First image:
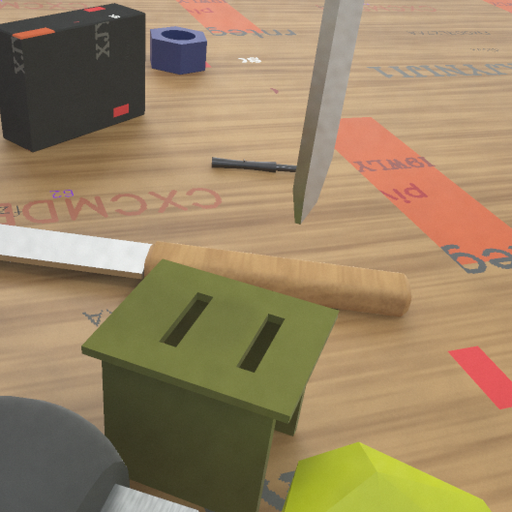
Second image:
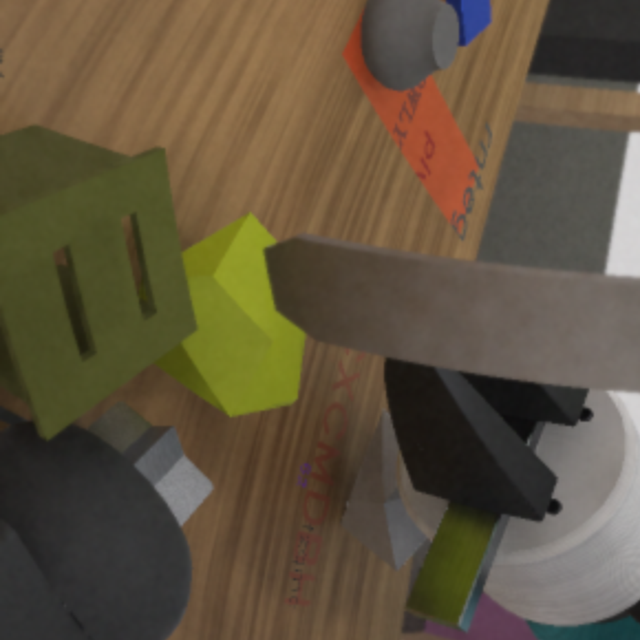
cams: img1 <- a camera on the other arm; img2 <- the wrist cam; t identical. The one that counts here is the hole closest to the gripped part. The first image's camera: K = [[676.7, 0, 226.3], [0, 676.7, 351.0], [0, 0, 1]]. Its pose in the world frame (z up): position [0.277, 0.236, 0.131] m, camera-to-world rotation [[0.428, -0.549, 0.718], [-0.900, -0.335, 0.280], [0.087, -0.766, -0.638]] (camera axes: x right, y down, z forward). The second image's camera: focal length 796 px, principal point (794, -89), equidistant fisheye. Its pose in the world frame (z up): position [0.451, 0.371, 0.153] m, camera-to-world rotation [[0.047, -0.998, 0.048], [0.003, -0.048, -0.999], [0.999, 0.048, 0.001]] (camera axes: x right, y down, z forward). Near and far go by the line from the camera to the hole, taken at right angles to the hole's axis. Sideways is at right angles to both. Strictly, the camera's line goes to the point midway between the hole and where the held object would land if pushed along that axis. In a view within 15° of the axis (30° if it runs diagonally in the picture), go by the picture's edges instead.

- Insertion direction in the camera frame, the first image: [-0.09, 0.77, 0.64]
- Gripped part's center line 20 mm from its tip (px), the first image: (326, 107)
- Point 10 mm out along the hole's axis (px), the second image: (176, 281)
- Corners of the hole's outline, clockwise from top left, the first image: (268, 313), (285, 318), (254, 372), (236, 366)
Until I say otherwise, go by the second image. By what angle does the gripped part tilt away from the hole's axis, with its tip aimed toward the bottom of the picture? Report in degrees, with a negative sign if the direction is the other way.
2
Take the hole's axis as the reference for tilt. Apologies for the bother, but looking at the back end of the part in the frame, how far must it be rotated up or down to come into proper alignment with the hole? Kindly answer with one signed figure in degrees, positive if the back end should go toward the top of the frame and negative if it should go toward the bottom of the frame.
-2°
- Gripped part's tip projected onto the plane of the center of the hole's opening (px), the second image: (147, 238)
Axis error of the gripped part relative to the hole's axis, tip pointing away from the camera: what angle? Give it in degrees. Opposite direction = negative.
1
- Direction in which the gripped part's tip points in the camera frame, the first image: [-0.10, 0.79, 0.61]
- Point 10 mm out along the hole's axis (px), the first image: (267, 304)
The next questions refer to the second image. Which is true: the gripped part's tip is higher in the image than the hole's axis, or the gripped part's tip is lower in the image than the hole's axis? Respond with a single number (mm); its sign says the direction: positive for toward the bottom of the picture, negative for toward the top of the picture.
-5.8
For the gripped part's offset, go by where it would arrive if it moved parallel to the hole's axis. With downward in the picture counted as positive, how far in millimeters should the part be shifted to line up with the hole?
+5.8 mm
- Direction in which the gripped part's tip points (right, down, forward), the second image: [-1.00, -0.01, 0.00]
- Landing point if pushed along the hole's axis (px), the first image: (284, 335)
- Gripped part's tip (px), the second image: (270, 279)
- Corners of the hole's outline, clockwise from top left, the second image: (121, 218), (135, 211), (157, 313), (144, 321)
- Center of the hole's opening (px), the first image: (261, 341)
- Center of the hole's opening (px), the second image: (139, 267)
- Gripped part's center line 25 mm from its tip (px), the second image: (397, 306)
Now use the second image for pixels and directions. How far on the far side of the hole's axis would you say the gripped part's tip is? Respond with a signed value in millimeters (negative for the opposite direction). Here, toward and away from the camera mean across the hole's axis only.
0.5
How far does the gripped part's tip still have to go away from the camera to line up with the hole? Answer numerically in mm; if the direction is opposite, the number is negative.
-0.5
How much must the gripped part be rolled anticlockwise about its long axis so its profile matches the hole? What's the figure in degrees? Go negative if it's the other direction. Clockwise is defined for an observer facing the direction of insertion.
1
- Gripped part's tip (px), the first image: (306, 212)
